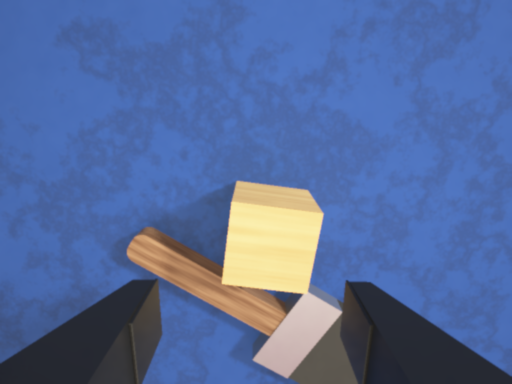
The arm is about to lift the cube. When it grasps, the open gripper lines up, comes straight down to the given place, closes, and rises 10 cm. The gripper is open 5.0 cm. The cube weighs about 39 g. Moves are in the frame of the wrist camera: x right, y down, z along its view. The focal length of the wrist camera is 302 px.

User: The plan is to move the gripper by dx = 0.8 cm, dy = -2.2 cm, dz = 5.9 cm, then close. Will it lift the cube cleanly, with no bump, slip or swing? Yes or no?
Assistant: Yes

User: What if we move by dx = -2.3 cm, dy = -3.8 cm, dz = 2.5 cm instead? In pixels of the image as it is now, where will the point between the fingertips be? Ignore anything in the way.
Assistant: [187, 174]

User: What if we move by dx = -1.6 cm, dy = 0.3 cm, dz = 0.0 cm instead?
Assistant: [194, 317]

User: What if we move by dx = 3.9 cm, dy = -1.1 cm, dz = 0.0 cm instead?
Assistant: [391, 267]

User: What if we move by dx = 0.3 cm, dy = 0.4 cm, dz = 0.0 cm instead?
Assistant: [262, 321]

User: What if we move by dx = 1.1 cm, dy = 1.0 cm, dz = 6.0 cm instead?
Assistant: [276, 279]

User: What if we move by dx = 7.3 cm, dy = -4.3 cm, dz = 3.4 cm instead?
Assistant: [441, 162]
